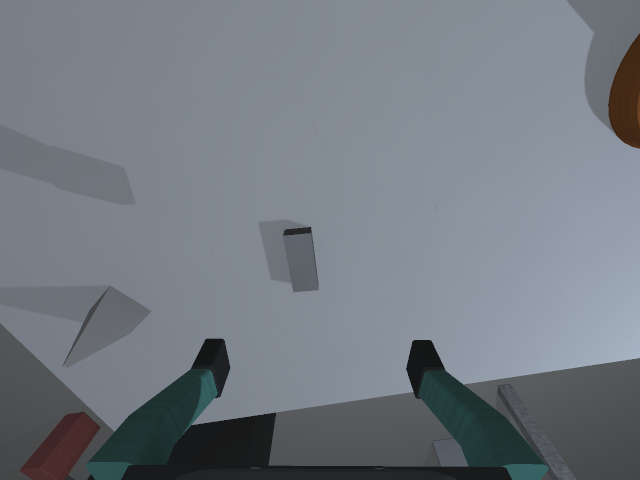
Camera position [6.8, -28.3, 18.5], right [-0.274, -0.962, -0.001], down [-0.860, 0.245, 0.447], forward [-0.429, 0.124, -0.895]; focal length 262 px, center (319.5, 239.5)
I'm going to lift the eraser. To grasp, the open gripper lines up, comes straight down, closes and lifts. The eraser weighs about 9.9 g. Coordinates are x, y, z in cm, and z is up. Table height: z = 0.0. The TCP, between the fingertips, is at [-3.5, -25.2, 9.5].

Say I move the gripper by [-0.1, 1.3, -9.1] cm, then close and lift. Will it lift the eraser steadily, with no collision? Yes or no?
Yes
